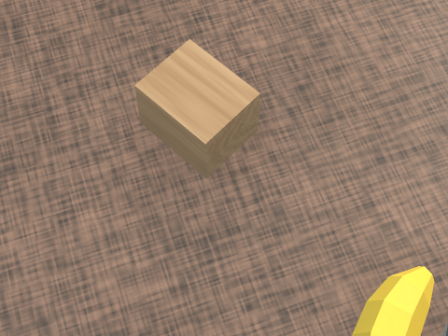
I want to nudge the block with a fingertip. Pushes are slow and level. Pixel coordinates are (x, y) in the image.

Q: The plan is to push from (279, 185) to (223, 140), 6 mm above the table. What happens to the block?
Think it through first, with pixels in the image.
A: In the image, it goes mostly left.
The center of mass is at (198, 108). Projected to the push's height, it's at (198, 120).
The push's line passes through the center of mass.
Pushing left, through the center of mass, slides it with almost no turn.
Answer: It slides along with almost no turn.
